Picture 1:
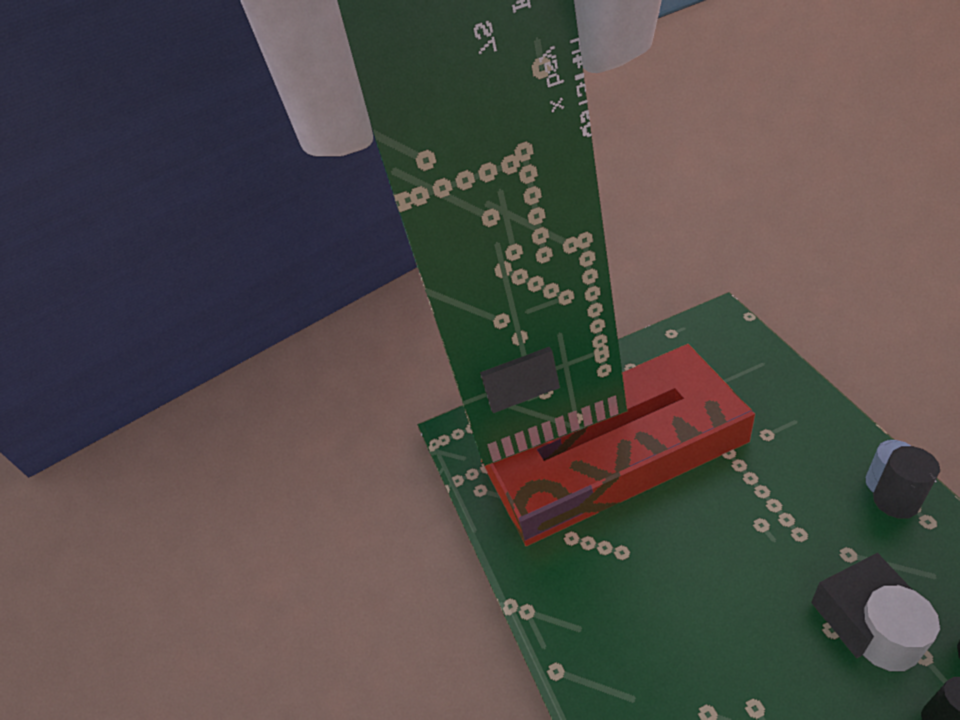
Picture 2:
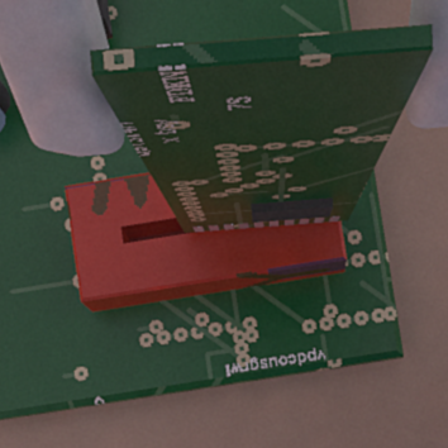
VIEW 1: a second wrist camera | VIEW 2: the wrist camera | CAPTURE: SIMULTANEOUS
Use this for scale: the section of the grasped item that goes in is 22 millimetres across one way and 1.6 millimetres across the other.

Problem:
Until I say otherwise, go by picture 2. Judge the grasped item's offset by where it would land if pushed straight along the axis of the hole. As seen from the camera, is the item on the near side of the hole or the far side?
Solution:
near
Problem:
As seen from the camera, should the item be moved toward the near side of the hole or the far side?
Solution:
far
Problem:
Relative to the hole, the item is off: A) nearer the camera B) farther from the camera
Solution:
A
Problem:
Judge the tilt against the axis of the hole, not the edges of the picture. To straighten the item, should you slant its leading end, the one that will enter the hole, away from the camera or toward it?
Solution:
toward
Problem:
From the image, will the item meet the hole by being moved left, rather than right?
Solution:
Yes
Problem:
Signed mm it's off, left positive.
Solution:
-8.1 mm
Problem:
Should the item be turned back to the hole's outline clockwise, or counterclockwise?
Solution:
counterclockwise
